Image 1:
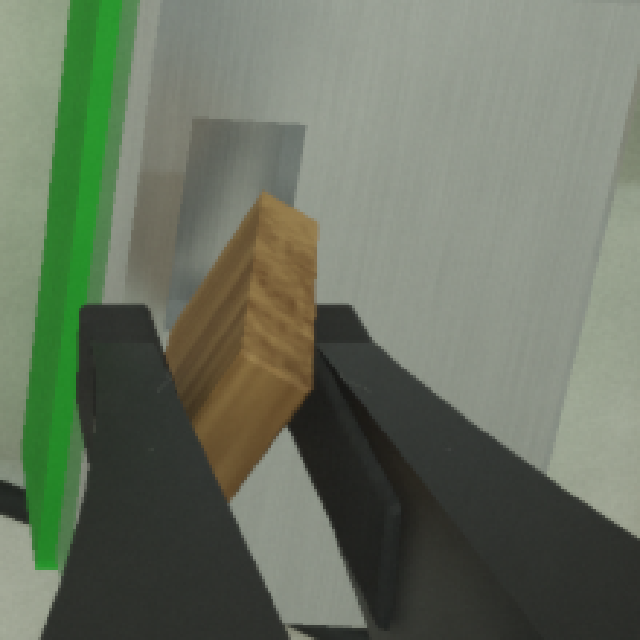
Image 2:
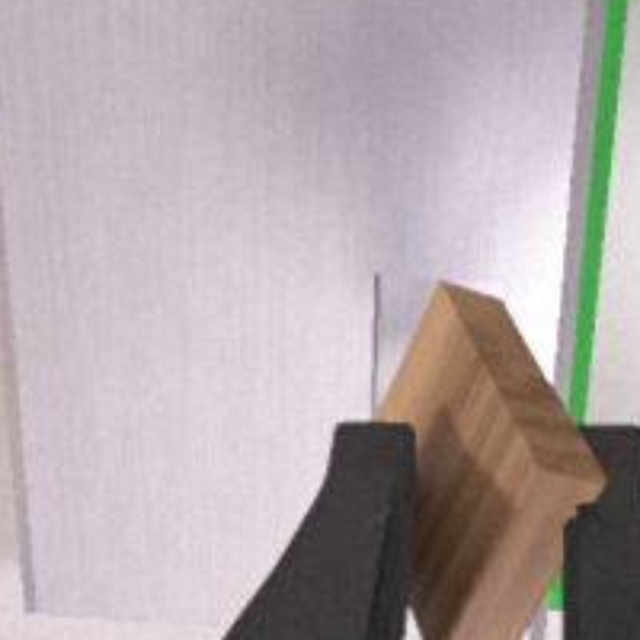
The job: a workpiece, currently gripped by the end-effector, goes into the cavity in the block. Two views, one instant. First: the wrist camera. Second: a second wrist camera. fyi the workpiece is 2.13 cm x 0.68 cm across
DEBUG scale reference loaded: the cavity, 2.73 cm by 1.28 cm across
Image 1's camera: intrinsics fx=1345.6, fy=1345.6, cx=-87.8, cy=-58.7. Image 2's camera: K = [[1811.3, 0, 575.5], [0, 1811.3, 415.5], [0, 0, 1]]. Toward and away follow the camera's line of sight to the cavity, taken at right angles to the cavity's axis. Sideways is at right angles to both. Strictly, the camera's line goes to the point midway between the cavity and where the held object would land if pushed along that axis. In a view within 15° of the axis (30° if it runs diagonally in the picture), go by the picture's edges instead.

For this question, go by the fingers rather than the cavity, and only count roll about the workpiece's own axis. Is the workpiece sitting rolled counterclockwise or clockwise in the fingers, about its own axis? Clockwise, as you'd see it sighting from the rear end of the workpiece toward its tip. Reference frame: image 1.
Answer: Clockwise
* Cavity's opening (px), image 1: (233, 230)
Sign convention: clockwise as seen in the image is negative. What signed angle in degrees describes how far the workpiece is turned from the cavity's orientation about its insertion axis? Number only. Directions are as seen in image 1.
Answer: -21
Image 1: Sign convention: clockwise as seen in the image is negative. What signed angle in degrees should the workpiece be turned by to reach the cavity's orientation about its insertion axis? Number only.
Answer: 21
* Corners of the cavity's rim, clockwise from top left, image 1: (193, 117), (307, 124), (271, 337), (163, 330)
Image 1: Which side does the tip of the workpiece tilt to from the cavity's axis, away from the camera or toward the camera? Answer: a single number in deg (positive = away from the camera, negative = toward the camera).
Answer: 8
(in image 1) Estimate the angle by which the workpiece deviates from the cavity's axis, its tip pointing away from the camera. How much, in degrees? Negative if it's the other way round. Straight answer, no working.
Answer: 8
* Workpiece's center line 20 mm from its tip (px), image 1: (228, 374)
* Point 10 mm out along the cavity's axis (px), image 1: (254, 276)
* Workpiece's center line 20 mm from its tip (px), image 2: (478, 490)
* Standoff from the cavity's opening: 3.2 mm
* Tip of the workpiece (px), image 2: (426, 379)
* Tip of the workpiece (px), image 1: (242, 276)
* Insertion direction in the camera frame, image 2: [-0.01, -0.52, 0.86]
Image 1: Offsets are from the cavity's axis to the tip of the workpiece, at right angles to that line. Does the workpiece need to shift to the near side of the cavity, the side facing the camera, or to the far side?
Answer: near
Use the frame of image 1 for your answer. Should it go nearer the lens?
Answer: Yes
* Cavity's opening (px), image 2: (434, 399)
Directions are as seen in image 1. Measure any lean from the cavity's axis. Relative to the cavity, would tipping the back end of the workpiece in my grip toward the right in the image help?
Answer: Yes
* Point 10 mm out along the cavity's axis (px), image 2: (428, 451)
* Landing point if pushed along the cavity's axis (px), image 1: (235, 262)
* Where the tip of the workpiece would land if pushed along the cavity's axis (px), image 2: (427, 363)
